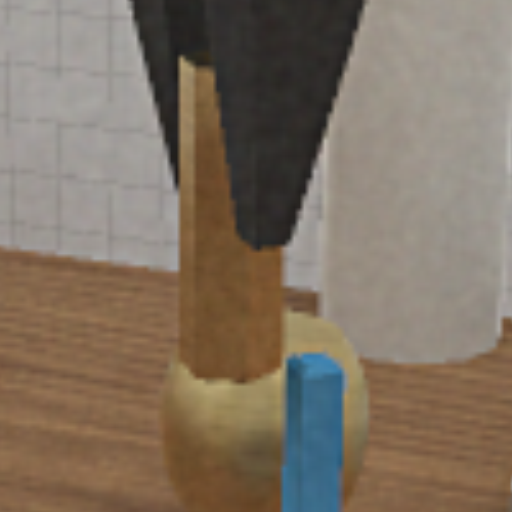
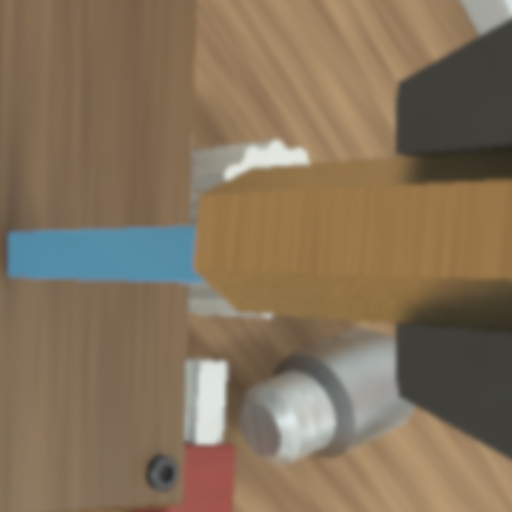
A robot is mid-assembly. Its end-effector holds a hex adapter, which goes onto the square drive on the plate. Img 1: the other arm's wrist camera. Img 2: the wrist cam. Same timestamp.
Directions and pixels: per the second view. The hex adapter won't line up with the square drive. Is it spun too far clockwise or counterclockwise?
It's spun 4° too far clockwise.
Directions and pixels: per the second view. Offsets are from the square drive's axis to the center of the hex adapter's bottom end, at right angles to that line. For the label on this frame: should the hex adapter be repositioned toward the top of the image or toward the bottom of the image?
Bottom
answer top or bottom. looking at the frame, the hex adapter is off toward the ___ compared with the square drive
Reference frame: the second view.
top
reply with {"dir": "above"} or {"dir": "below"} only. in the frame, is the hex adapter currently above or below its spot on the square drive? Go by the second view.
{"dir": "above"}
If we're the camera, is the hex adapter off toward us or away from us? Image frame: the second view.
toward us
